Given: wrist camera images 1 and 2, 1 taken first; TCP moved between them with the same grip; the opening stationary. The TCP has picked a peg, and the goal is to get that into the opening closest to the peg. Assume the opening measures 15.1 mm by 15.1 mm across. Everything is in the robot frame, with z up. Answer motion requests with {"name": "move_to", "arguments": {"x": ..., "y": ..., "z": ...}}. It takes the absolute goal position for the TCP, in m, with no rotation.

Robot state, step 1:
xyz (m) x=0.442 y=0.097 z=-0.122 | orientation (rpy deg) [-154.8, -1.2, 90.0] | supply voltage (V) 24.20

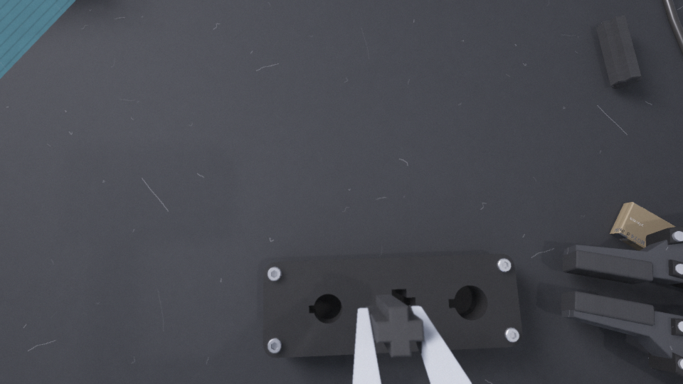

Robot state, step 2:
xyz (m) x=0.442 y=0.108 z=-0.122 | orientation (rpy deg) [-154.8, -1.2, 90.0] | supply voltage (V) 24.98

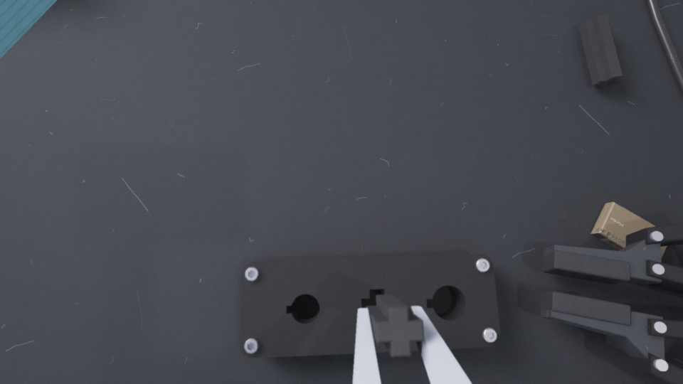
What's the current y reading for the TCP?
0.108
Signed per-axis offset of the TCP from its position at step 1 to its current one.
x=0.000 y=0.011 z=0.000
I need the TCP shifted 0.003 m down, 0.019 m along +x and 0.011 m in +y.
{"name": "move_to", "arguments": {"x": 0.461, "y": 0.119, "z": -0.125}}
